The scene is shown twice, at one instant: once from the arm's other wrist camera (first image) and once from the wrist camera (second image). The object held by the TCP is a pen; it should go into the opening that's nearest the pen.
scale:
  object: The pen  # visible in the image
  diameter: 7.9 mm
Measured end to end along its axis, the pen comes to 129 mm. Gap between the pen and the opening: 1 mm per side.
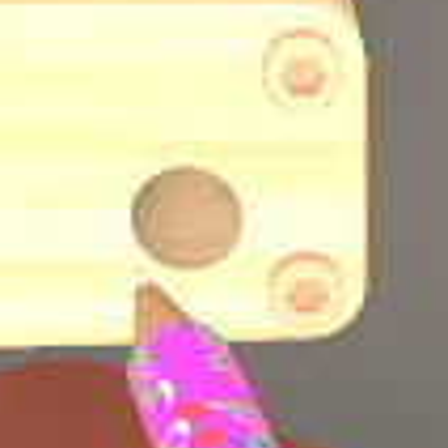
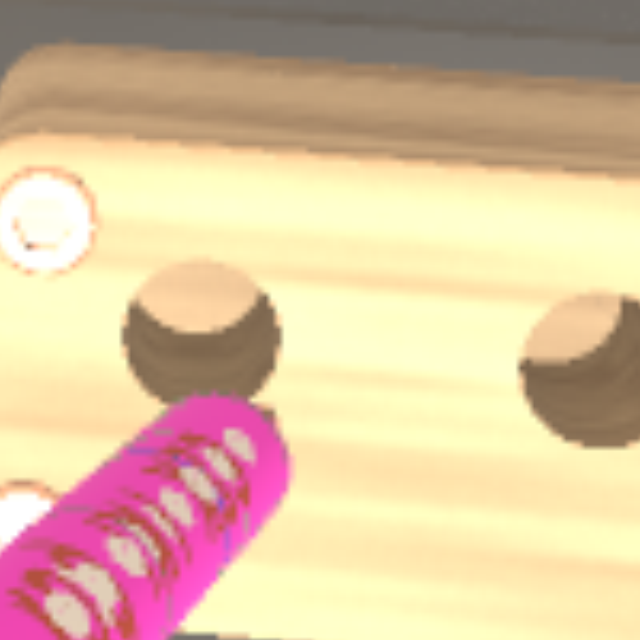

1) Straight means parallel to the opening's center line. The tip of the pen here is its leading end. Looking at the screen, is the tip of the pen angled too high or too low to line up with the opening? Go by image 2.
Too low

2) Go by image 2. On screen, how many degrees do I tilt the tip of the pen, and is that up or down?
2°, up

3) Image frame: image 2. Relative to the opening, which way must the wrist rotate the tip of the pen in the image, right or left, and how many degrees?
Left, 12 degrees

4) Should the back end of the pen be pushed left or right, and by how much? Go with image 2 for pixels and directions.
Right, 12°

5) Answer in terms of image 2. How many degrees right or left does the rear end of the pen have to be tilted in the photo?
12° right.

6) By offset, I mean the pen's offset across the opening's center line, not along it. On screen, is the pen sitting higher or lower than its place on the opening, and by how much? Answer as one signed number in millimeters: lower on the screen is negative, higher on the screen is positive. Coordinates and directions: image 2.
-2 mm

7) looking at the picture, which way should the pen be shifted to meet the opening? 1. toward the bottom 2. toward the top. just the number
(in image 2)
2

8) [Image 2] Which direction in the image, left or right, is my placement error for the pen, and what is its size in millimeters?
Right, 4 mm
